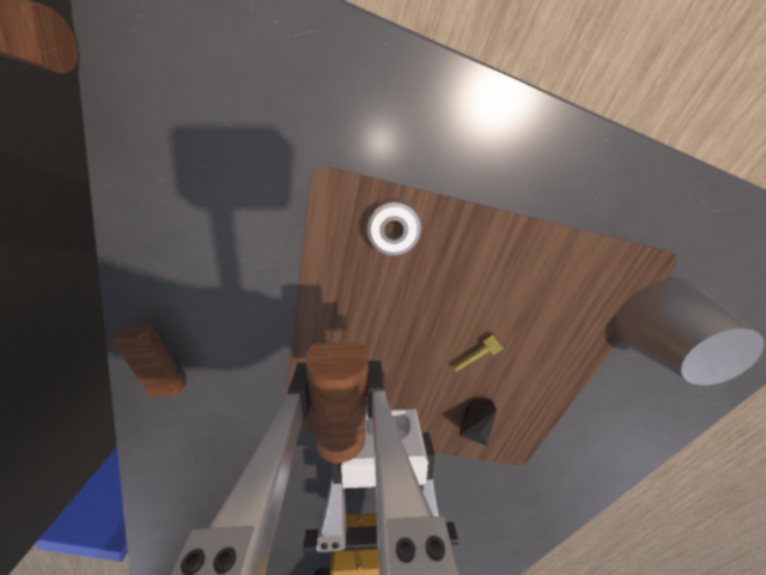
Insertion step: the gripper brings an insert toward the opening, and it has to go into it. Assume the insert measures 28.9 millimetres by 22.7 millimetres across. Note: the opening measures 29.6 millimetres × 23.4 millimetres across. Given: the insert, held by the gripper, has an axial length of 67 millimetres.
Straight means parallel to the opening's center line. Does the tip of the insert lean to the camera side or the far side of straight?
It leans to the far side, by 11°.
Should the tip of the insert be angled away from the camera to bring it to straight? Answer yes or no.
no
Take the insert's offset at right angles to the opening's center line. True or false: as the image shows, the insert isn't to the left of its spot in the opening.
False
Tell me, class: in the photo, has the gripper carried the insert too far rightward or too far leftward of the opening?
It has carried it too far leftward.
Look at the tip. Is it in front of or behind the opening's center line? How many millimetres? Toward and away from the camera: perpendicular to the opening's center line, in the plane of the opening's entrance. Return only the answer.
In front, 20 mm
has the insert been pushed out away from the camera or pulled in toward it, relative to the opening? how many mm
pulled in toward the camera, 20 mm
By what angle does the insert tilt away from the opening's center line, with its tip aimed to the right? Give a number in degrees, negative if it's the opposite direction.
-2
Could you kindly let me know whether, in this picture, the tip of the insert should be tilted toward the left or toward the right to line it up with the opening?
The tip should be tilted toward the right.
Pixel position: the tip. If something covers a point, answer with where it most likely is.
(340, 437)
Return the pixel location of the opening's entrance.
(388, 422)
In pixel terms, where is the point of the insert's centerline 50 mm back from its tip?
(338, 380)
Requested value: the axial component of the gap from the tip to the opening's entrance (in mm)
10 mm
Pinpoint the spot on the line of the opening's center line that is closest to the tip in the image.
(388, 410)
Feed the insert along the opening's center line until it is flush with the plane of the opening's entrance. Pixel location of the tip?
(341, 450)
